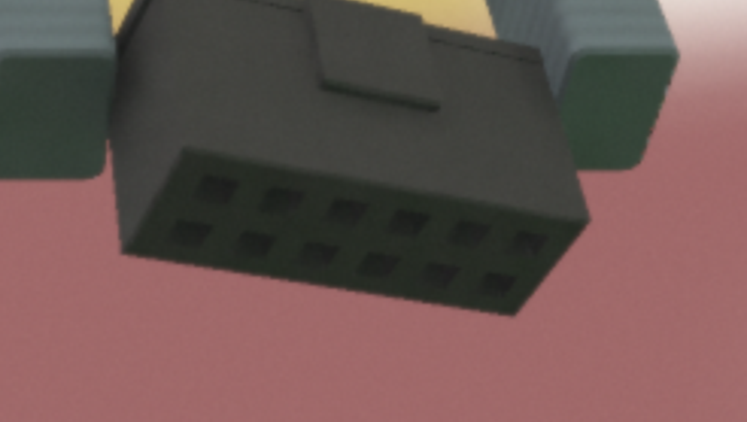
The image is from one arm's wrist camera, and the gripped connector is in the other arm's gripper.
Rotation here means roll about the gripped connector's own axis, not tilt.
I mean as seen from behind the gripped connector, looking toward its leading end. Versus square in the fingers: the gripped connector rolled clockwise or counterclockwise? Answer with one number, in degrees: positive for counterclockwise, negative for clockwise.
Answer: 16
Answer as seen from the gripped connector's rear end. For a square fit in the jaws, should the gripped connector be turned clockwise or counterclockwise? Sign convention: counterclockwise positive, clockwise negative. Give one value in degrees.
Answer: -16
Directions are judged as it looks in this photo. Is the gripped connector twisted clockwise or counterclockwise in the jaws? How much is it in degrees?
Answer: clockwise, 16 deg
